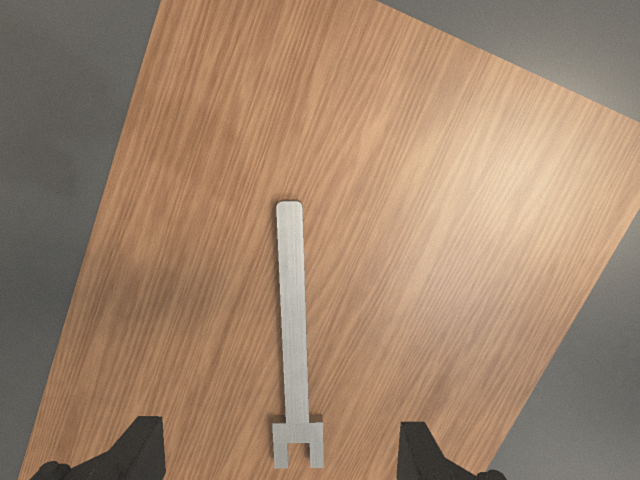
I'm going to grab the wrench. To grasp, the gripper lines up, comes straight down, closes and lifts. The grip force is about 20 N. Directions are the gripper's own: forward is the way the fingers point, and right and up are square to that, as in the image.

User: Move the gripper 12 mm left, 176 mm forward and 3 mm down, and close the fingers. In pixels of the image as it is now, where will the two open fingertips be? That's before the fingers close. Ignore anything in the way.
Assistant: [232, 285] and [338, 287]

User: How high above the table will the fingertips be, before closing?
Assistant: 2 mm

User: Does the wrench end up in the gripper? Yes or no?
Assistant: Yes

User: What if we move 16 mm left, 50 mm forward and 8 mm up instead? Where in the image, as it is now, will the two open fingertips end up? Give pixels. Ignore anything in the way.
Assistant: [167, 352] and [344, 356]

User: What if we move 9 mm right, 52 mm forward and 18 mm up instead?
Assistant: [223, 332] and [399, 336]

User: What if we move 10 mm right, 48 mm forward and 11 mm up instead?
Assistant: [222, 349] and [401, 353]

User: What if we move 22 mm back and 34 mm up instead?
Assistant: [129, 393] and [421, 399]
